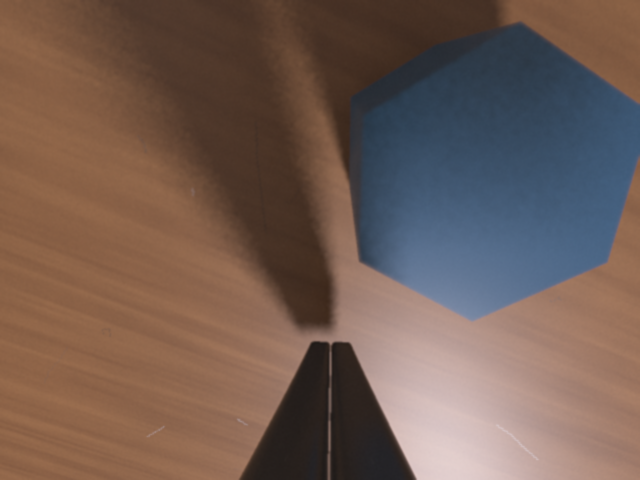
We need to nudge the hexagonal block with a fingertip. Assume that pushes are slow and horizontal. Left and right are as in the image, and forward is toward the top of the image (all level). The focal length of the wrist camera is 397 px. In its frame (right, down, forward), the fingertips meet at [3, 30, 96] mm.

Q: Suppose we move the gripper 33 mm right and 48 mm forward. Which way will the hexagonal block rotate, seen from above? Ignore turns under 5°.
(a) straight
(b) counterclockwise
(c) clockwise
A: b

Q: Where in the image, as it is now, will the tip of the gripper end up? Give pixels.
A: [506, 166]

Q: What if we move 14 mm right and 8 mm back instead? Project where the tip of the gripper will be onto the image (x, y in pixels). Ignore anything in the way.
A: [384, 391]

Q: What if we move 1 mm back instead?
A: [330, 367]
